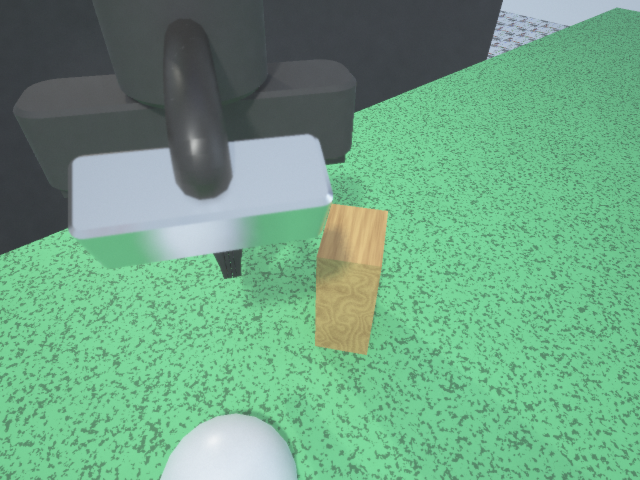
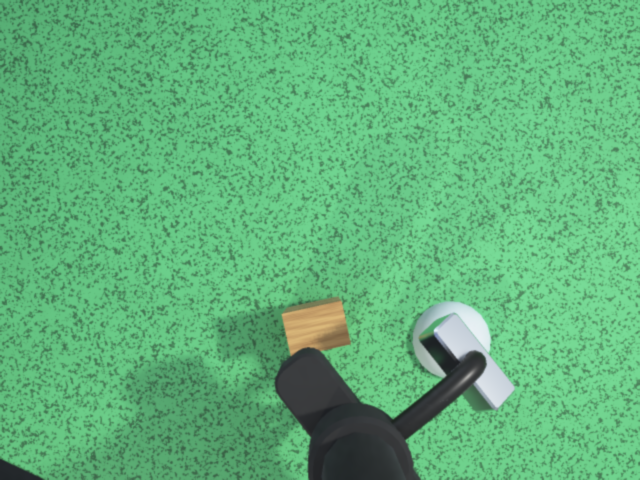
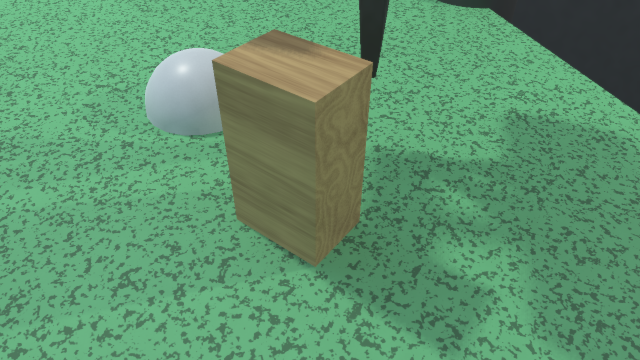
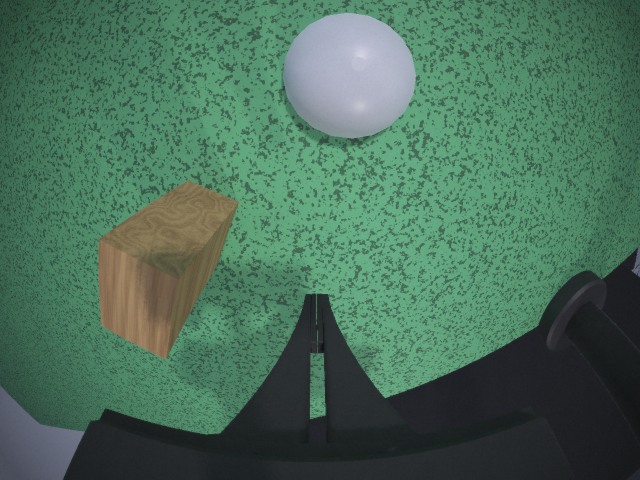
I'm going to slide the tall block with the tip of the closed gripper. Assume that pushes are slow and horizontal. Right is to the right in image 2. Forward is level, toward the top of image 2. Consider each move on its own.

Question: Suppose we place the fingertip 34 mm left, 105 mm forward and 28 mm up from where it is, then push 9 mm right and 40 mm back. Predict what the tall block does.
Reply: It starts to tip over.

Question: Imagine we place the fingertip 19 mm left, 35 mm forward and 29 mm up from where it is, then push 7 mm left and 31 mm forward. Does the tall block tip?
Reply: Yes

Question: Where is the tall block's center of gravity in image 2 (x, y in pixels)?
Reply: (316, 324)

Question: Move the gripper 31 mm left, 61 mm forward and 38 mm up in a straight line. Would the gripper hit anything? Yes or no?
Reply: Yes

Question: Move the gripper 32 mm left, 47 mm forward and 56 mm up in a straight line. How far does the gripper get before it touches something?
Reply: All the way
